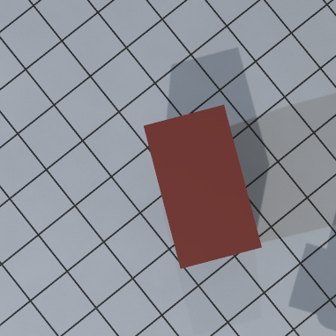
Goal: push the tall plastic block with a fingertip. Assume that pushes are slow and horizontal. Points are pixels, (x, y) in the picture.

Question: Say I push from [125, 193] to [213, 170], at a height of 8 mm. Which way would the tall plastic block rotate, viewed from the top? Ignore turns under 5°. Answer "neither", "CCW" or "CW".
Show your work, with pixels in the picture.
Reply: In the picture, it goes mostly right.
The center of mass is at [206, 191]. Projected to the push's height, it's at [208, 195].
The push's line passes above the center of mass.
Pushing right, above the center of mass, turns it clockwise.
Answer: CW
